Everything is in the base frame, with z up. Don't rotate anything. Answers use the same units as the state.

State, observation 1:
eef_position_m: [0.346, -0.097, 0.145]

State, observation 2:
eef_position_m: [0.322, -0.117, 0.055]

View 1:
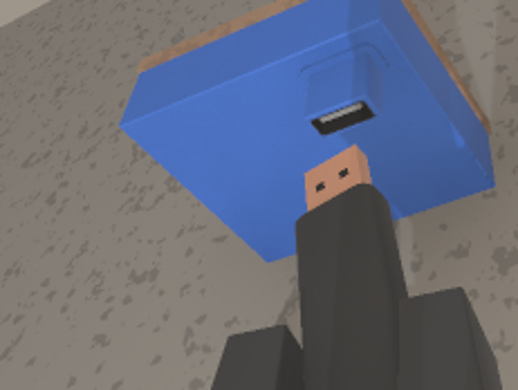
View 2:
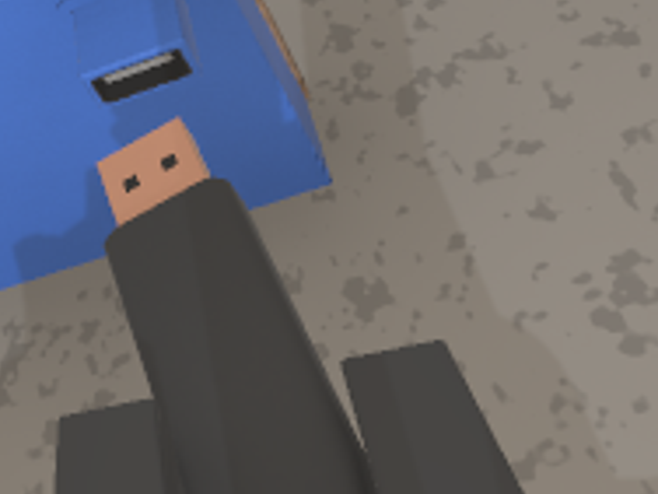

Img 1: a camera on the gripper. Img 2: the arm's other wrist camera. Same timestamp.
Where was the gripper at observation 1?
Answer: [0.346, -0.097, 0.145]

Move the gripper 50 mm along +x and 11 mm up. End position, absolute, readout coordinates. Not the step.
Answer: [0.372, -0.117, 0.066]
